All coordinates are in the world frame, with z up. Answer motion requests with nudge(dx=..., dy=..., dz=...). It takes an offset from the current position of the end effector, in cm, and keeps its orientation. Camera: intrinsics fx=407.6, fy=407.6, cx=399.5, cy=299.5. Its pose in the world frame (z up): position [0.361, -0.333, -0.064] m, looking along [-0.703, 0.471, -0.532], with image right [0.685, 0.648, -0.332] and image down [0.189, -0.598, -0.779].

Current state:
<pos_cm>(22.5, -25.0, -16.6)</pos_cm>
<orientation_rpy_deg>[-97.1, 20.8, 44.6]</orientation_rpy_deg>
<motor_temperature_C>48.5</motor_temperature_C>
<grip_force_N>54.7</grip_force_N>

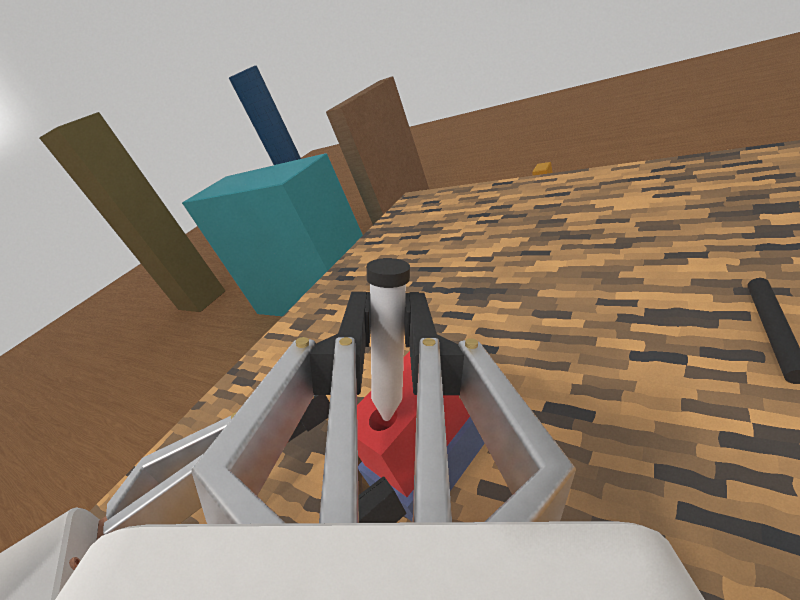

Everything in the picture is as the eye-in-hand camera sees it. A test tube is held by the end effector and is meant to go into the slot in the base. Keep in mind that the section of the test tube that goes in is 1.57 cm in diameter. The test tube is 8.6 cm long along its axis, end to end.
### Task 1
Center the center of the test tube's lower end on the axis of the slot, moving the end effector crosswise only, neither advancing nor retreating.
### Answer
nudge(dx=-0.5, dy=0.0, dz=0.0)

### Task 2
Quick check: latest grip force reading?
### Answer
54.7 N

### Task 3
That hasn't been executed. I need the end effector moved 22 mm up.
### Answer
nudge(dx=0.0, dy=0.0, dz=2.2)
